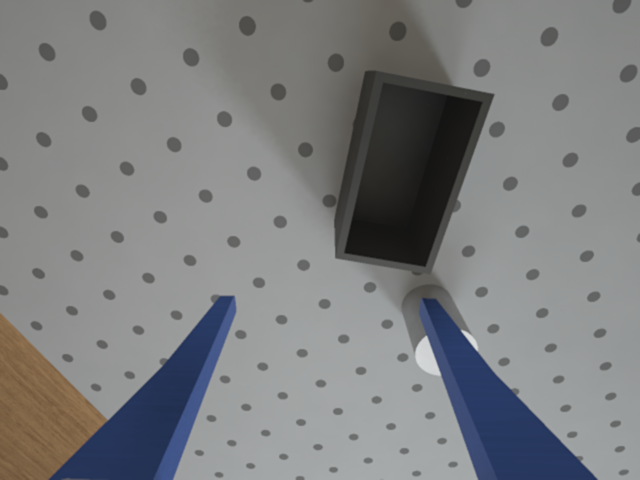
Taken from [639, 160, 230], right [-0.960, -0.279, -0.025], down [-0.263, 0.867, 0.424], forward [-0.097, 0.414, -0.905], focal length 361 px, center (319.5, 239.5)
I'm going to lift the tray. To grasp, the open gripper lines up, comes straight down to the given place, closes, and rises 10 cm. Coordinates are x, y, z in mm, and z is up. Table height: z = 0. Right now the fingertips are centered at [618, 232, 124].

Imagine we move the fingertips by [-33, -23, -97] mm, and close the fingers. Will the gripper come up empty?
No

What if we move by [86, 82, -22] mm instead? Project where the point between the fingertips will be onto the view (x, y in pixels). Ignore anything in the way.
[106, 367]

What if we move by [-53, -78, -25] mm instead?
[541, 118]

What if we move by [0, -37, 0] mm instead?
[361, 209]

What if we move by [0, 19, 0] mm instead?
[312, 344]
